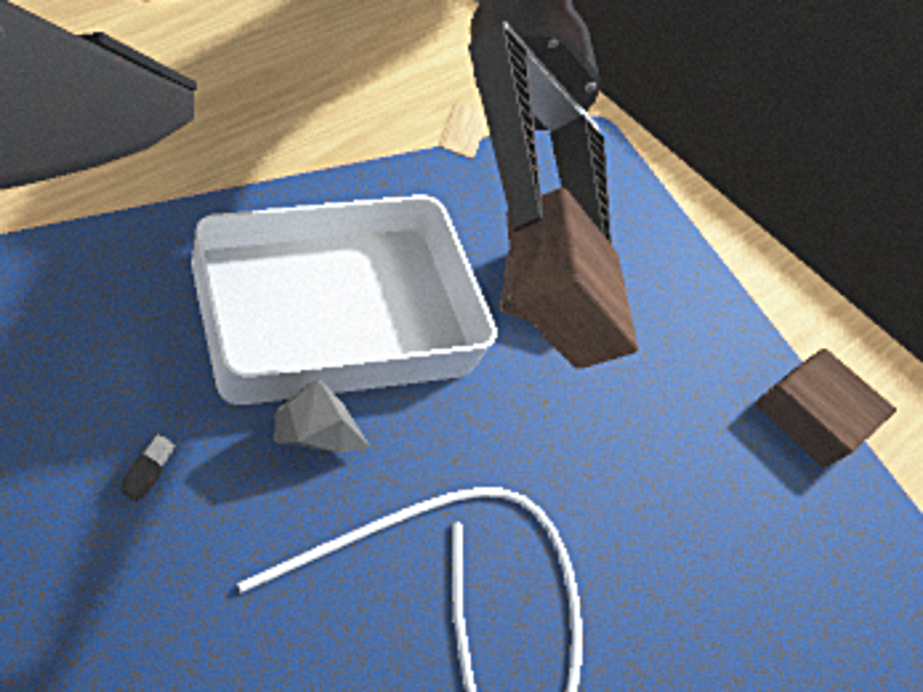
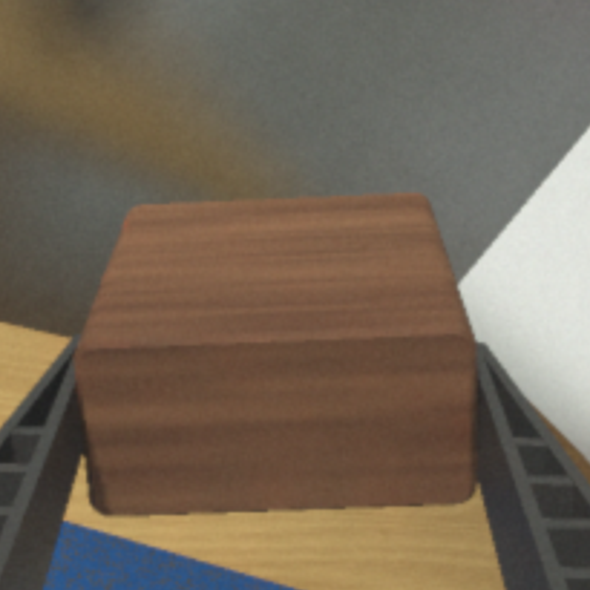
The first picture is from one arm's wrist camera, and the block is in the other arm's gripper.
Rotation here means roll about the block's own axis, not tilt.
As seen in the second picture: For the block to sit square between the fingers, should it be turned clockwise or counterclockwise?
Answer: Clockwise

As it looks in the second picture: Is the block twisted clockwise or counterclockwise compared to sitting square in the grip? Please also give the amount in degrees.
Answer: 4 degrees counterclockwise

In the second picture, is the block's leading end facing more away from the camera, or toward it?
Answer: Away
